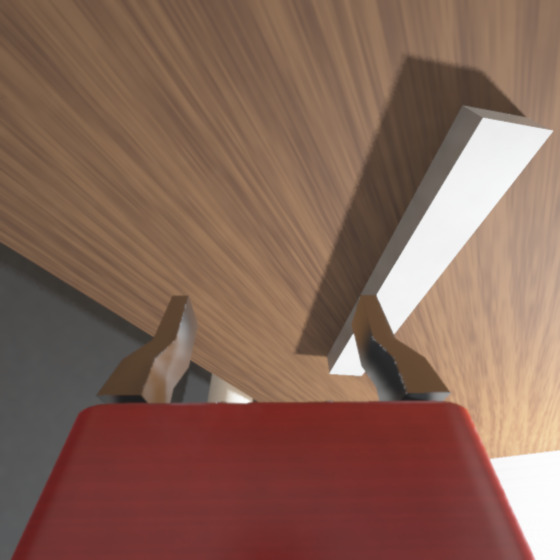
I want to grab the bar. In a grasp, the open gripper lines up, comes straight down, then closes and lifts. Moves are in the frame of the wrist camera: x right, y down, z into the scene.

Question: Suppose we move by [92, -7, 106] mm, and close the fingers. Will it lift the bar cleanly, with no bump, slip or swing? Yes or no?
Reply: Yes

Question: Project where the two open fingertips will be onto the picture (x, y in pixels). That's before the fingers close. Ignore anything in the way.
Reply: [337, 289] and [428, 289]
